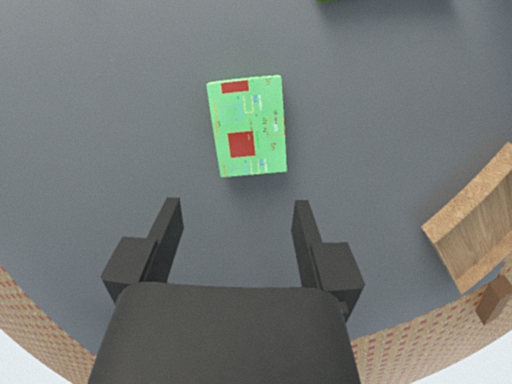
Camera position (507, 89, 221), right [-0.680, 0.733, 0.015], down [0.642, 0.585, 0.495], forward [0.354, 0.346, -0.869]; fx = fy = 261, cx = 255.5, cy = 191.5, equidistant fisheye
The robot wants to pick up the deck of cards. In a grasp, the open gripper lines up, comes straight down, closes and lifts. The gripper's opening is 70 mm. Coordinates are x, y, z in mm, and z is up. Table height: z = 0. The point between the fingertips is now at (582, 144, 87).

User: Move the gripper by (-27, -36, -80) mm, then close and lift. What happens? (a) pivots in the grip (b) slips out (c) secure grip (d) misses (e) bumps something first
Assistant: e
